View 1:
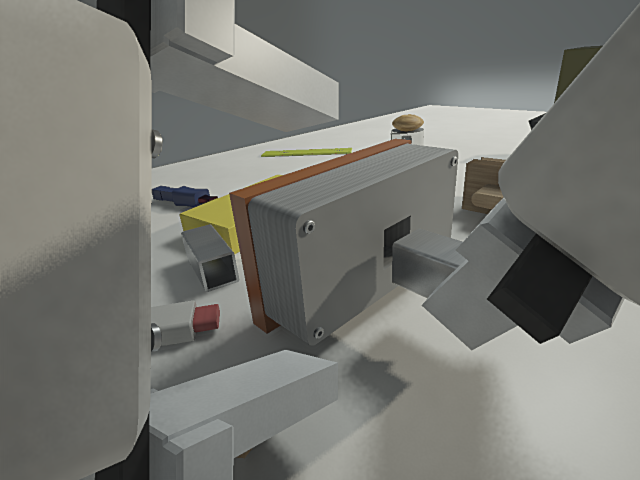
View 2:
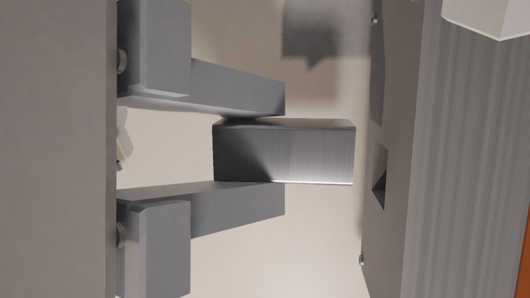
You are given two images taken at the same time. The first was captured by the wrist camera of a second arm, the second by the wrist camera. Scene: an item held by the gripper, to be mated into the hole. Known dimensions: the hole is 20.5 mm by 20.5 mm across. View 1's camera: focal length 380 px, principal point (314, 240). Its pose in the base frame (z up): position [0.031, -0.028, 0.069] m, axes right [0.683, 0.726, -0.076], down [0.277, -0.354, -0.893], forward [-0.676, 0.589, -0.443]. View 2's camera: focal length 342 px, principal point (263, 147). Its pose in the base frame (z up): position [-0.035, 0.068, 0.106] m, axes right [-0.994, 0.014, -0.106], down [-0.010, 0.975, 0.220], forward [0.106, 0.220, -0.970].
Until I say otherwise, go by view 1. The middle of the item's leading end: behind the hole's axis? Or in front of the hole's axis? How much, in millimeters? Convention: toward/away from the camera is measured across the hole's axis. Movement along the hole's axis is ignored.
6 mm in front

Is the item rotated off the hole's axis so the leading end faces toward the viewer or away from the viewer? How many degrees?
1° away

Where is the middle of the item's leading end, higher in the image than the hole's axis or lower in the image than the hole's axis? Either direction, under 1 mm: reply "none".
Lower

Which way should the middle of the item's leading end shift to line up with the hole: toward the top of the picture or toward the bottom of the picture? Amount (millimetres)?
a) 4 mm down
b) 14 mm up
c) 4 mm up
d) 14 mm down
c

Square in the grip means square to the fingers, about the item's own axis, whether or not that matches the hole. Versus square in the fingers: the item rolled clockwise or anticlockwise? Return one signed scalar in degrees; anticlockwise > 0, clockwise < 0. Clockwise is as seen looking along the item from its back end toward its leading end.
-13

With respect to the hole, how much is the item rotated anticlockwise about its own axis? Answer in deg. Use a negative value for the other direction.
0

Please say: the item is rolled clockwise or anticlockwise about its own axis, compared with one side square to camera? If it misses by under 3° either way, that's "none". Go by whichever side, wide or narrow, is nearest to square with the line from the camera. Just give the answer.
Anticlockwise
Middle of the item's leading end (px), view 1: (406, 255)
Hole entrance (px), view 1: (397, 242)
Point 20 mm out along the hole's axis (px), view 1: (435, 255)
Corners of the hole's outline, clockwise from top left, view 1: (383, 230), (410, 215), (409, 253), (383, 270)
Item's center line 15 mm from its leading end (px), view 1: (436, 267)
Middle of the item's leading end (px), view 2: (350, 150)
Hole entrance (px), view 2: (379, 172)
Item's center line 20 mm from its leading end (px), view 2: (292, 149)
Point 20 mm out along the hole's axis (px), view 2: (321, 171)
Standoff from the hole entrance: 10 mm
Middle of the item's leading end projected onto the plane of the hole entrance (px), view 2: (380, 150)
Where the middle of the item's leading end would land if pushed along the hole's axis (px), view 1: (387, 248)

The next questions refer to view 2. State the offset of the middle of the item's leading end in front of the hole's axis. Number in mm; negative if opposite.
2
